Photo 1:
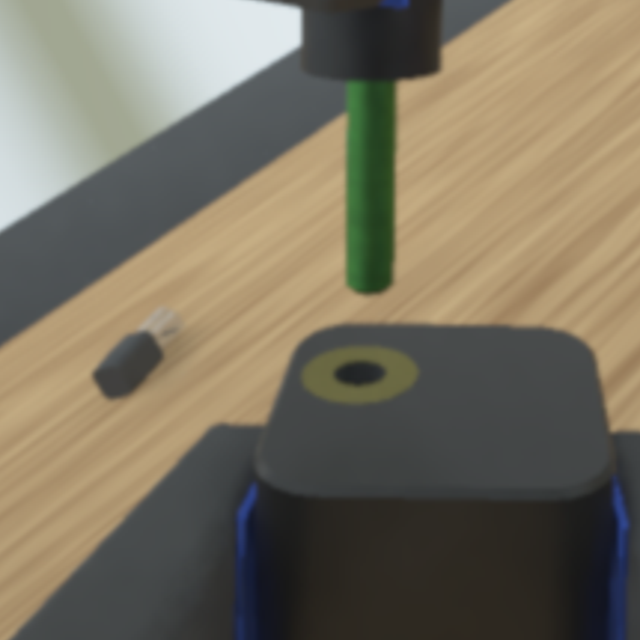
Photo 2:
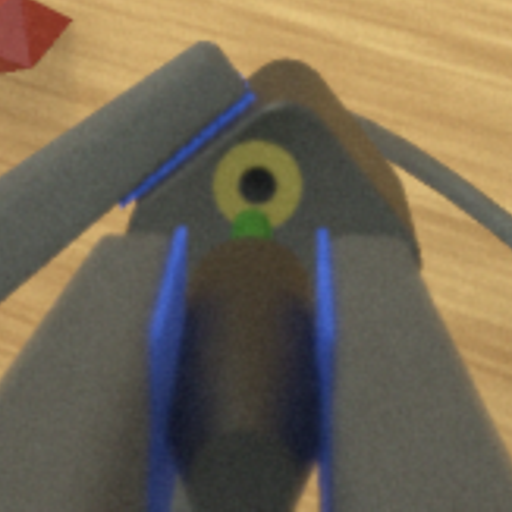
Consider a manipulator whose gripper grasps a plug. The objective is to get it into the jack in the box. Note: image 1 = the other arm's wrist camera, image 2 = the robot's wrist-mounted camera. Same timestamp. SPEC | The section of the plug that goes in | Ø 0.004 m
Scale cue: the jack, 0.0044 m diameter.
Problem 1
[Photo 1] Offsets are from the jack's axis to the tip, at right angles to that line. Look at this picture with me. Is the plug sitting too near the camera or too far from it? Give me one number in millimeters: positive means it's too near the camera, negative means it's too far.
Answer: +1.2 mm
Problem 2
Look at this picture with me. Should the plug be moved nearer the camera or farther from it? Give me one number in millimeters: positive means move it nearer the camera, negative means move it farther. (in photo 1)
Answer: -1.2 mm
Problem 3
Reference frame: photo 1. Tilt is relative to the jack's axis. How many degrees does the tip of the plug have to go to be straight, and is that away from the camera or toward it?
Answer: 1.8°, away from the camera
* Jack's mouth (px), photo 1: (359, 373)
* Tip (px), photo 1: (369, 288)
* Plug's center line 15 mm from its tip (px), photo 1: (371, 105)
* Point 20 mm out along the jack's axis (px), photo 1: (361, 138)
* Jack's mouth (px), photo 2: (257, 185)
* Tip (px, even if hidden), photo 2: (251, 225)
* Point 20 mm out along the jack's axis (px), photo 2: (250, 260)
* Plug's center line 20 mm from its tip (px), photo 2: (249, 309)
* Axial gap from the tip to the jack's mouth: 7.9 mm
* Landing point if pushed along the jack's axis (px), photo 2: (254, 198)
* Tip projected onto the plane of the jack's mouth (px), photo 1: (369, 380)
